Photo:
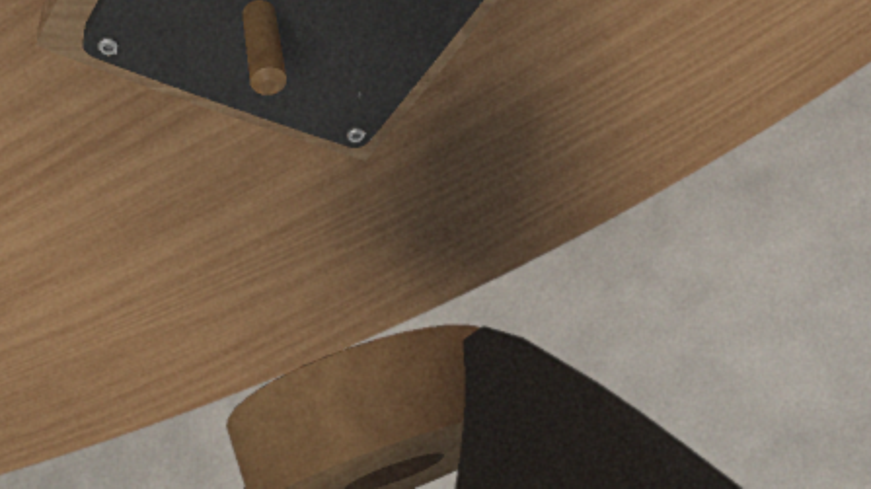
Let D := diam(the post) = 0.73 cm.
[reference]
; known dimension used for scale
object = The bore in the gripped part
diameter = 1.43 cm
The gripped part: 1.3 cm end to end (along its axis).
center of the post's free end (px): (269,87)
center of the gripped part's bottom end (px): (361,388)
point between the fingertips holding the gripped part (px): (372,416)
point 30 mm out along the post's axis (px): (286,199)
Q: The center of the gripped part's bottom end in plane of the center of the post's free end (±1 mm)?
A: no
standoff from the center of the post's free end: 73 mm
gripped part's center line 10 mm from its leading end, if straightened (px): (374,449)
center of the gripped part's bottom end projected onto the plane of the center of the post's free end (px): (297,61)
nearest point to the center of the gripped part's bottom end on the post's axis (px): (321,412)
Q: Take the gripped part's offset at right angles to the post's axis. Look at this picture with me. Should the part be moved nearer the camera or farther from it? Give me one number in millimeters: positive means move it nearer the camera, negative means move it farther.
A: -6 mm
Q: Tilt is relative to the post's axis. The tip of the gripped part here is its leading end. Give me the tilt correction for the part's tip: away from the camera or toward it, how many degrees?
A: Away from the camera, 12.1°
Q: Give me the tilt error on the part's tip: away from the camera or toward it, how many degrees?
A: Toward the camera, 12.1°
